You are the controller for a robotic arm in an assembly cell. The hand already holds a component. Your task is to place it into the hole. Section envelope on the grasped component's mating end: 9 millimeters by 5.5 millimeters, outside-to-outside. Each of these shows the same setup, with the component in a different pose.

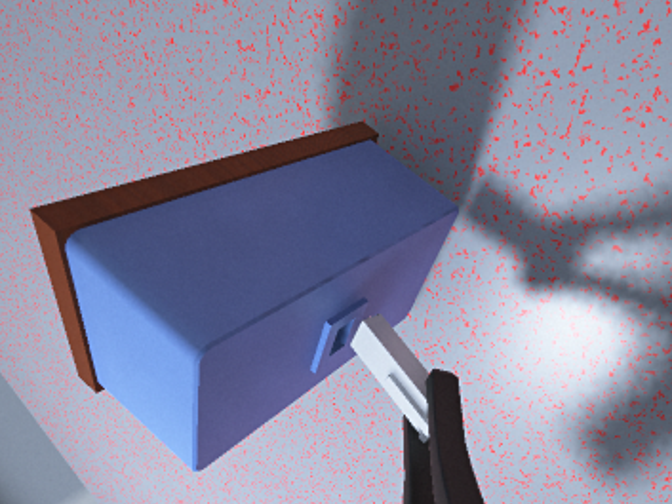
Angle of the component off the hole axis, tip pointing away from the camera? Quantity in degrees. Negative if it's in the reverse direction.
5.0
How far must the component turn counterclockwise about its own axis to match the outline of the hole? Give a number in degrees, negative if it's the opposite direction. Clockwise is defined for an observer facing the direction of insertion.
0.0
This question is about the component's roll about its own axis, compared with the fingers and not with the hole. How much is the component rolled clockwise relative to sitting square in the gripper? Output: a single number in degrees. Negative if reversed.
0.4
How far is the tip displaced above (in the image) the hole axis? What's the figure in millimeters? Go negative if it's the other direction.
5.1
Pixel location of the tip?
[364, 328]
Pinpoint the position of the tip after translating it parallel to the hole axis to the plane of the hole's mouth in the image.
[357, 322]
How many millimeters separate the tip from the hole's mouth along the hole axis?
2.1 mm

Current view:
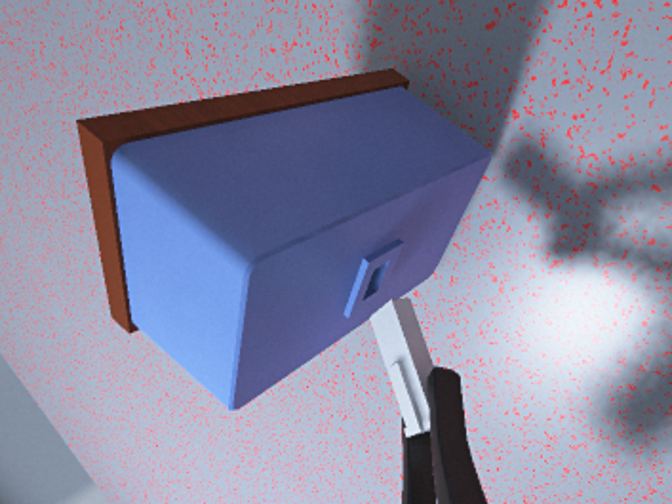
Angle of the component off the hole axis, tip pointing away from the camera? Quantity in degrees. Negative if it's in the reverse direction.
5.8
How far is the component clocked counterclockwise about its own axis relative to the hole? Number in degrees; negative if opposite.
-4.1
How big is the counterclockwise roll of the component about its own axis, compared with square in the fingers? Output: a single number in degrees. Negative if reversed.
-8.3
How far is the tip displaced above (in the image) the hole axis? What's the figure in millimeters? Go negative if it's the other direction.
-2.5
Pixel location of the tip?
[389, 306]
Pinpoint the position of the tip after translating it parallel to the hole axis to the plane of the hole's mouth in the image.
[369, 291]
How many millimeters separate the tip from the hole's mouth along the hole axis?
5.9 mm

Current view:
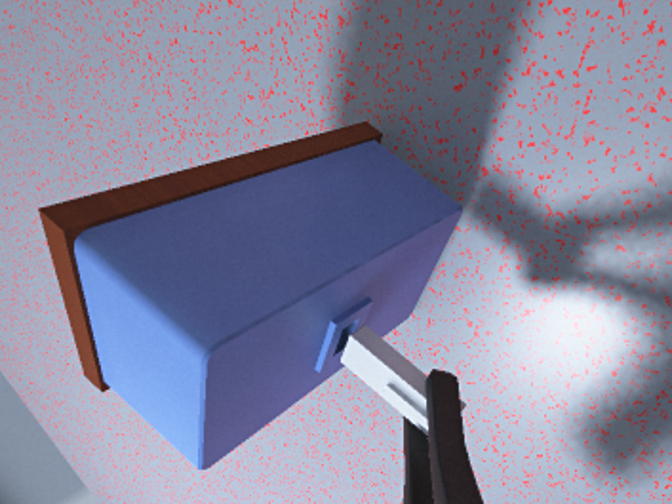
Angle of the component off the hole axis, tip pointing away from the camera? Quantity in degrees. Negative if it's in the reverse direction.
0.0
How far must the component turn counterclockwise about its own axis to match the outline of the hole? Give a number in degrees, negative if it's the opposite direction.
0.0
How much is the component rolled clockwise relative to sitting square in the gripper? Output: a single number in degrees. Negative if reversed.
0.0
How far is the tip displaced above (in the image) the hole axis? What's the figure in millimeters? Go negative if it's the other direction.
0.0
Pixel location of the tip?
[351, 342]
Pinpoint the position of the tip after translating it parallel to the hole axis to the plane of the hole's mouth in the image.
[346, 337]
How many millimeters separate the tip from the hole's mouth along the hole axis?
1.8 mm

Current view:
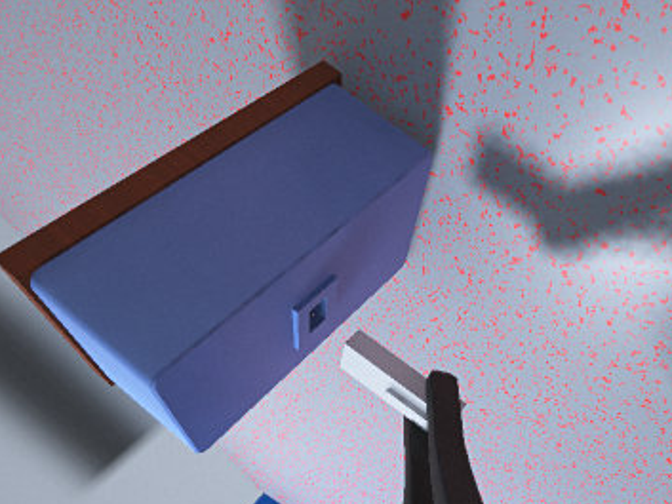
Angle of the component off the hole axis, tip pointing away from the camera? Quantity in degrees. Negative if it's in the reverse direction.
0.4
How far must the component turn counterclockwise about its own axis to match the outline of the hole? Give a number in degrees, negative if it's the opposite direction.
8.0
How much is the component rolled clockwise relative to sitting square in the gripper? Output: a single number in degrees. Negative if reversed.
-7.9
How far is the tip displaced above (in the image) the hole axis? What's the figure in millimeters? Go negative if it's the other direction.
-1.3
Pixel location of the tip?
[348, 347]
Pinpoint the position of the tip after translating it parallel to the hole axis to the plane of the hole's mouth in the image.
[313, 320]
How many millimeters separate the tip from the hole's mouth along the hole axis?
10.6 mm

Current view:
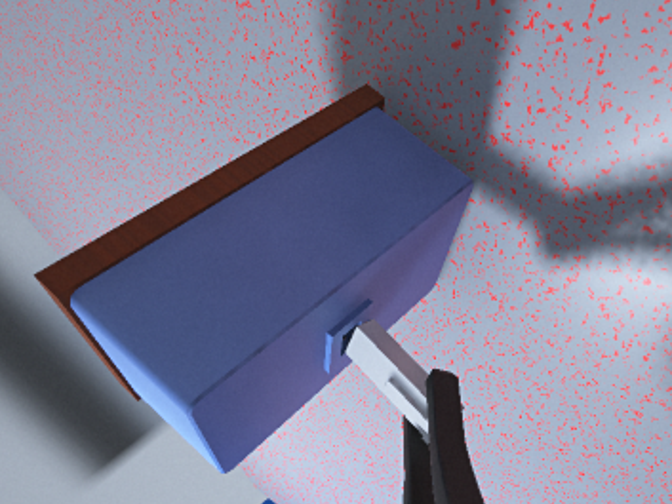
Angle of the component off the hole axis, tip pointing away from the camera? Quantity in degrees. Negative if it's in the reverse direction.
2.7
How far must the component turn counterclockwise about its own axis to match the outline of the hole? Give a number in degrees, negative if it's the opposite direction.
17.1
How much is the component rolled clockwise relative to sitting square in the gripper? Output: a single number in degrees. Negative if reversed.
2.0
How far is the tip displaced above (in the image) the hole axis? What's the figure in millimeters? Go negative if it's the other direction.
2.0
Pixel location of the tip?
[358, 334]
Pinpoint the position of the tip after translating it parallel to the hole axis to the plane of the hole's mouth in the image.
[356, 333]
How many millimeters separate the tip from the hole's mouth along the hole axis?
0.5 mm

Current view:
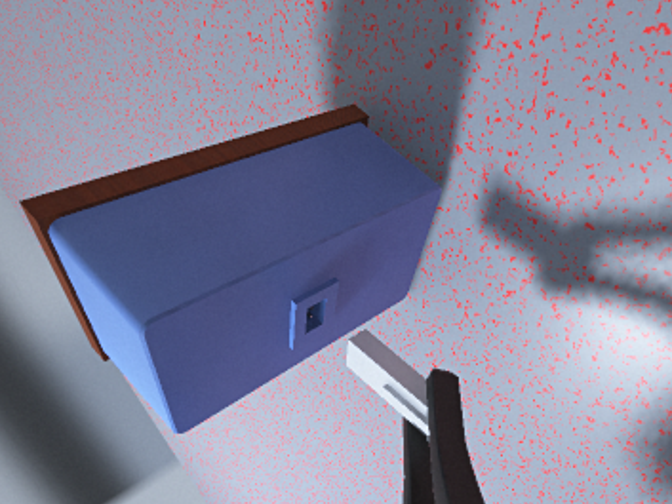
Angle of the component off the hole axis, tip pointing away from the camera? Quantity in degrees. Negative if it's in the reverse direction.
4.5
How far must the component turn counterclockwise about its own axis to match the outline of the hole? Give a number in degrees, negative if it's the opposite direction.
-0.5
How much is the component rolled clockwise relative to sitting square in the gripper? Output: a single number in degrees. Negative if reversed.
-8.1
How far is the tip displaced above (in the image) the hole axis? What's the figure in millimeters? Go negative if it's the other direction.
1.4
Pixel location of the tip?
[354, 346]
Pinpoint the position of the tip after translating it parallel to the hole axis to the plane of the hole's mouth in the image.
[320, 313]
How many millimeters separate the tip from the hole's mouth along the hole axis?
12.3 mm
